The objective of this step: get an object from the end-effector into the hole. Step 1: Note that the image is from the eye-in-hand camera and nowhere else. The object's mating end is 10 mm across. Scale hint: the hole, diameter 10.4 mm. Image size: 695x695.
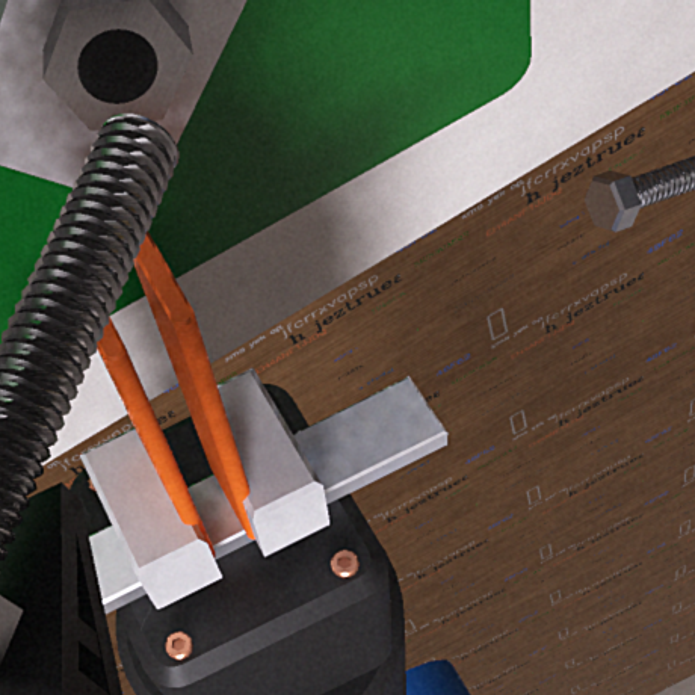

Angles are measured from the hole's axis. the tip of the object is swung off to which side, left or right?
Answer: right
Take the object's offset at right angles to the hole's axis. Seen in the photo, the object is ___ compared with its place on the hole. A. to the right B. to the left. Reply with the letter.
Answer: A
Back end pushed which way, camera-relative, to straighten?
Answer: Toward the camera.
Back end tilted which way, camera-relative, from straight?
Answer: Away from the camera.
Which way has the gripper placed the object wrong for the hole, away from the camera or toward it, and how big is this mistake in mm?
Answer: Toward the camera, 1.1 mm.
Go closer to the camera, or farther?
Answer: Farther.
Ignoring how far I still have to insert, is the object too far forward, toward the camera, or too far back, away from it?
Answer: It's too far forward.
